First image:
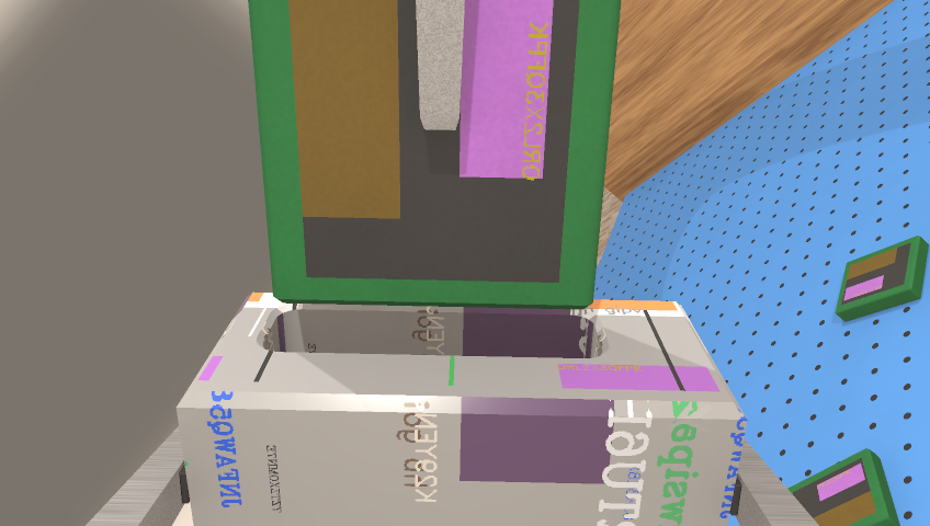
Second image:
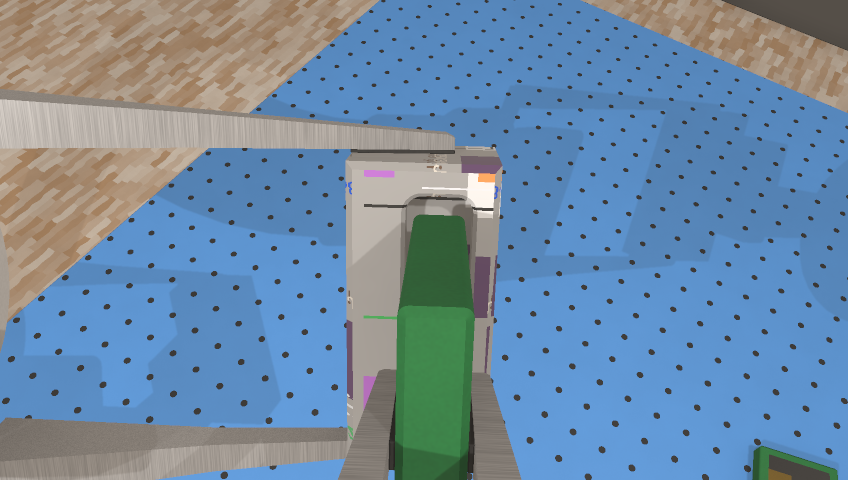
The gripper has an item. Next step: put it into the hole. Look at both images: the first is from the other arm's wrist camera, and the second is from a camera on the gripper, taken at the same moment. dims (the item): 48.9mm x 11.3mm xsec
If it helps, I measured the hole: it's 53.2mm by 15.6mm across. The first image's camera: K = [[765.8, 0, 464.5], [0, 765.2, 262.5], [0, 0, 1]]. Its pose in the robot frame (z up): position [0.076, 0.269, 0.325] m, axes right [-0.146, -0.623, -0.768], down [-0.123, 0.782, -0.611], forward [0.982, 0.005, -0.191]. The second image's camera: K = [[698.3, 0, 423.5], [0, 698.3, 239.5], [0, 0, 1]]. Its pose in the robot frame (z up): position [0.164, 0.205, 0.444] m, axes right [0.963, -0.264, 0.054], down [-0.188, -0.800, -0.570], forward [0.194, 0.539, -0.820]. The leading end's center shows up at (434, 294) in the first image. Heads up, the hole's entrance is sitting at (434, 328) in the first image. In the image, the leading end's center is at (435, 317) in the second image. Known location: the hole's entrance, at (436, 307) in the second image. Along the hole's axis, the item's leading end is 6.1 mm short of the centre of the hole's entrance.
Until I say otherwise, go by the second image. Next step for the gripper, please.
It's lined up and straight, so guide it straight in.

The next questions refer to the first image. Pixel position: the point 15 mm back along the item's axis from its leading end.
(434, 204)

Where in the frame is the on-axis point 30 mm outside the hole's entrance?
(435, 146)

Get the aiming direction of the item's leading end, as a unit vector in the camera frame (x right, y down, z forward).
[-0.02, 0.92, 0.38]

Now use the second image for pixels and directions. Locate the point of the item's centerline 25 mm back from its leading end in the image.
(434, 367)

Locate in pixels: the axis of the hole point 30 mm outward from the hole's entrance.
(434, 364)

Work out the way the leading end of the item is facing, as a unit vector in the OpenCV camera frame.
[0.03, -0.28, 0.96]

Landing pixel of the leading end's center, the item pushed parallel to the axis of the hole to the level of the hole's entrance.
(436, 307)

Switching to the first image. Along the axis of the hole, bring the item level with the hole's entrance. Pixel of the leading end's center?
(434, 328)

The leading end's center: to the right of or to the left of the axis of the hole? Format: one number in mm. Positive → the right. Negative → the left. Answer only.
0.0
